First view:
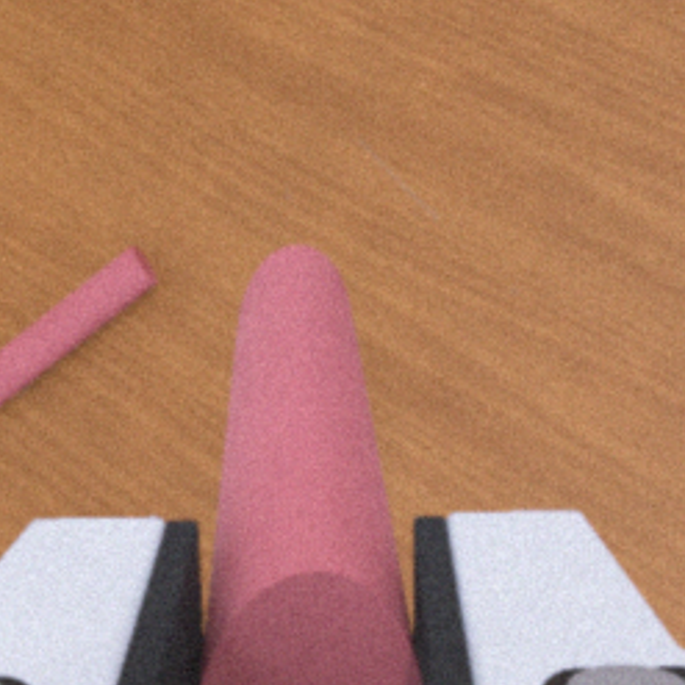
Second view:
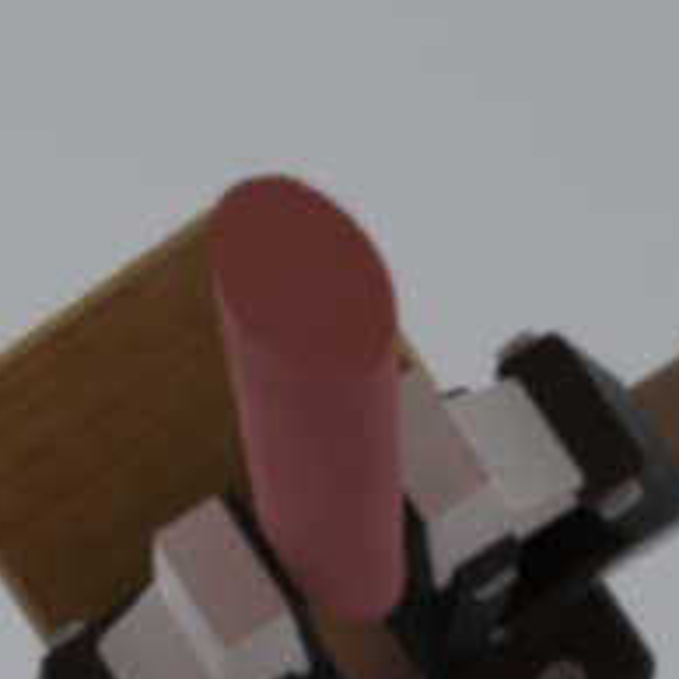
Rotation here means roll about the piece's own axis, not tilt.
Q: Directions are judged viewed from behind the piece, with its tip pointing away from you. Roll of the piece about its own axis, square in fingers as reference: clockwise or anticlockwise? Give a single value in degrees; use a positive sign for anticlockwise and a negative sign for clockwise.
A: -5.1
